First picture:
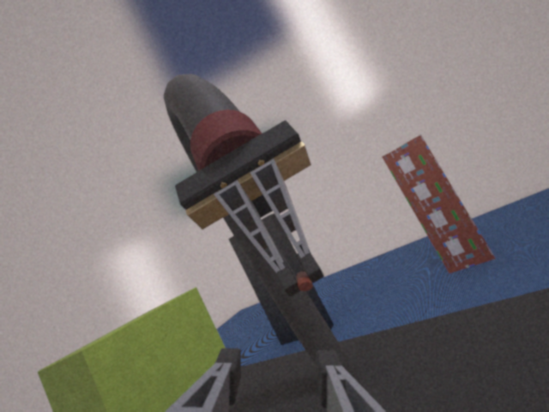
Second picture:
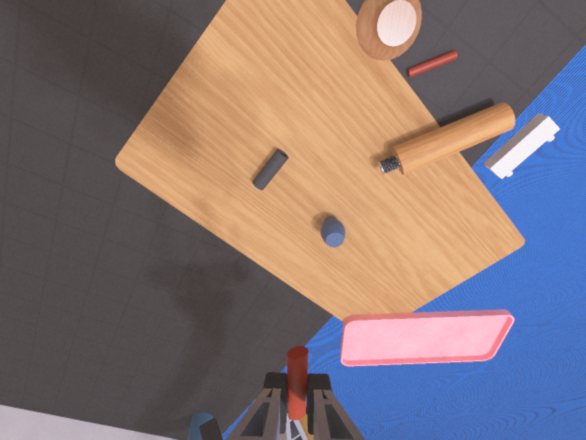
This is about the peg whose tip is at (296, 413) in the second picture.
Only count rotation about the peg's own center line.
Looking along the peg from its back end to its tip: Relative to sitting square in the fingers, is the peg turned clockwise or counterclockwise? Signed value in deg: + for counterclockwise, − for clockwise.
17
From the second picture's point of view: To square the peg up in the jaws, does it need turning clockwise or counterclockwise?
Clockwise
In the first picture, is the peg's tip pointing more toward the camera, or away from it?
Toward
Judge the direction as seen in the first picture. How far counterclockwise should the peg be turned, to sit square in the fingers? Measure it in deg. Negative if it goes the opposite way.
17
